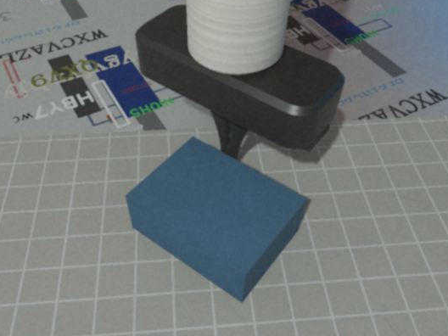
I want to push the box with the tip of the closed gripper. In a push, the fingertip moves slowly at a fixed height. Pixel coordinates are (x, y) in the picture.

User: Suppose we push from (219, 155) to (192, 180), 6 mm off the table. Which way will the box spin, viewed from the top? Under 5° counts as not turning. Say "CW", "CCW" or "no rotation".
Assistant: CCW
